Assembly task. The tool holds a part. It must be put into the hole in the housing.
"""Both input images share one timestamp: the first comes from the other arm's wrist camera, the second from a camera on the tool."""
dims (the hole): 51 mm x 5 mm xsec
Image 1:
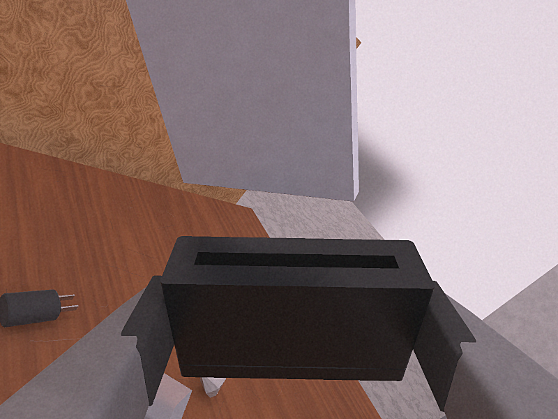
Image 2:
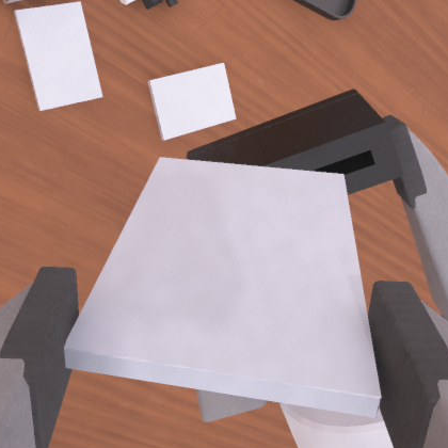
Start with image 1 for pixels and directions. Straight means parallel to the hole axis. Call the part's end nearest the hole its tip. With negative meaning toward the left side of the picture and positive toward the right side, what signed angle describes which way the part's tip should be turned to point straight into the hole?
-9°

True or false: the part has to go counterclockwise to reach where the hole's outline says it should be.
True.

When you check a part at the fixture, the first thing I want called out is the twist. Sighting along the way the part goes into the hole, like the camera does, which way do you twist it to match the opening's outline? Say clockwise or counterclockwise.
counterclockwise

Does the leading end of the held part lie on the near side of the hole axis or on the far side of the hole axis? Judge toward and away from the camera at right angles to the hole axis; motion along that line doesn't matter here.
far side
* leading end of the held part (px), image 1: (263, 187)
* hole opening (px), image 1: (296, 260)
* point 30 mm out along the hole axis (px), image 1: (302, 149)
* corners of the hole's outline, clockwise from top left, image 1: (197, 252), (394, 255), (399, 268), (193, 264)
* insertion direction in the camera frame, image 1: [-0.01, 0.84, 0.55]
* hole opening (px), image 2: (290, 186)
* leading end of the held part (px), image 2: (248, 172)
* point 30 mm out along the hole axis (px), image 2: (306, 236)
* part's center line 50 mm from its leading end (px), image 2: (229, 285)
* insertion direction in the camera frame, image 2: [0.05, -0.38, 0.92]
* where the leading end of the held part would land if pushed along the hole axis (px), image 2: (245, 155)
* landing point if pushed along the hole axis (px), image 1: (263, 226)
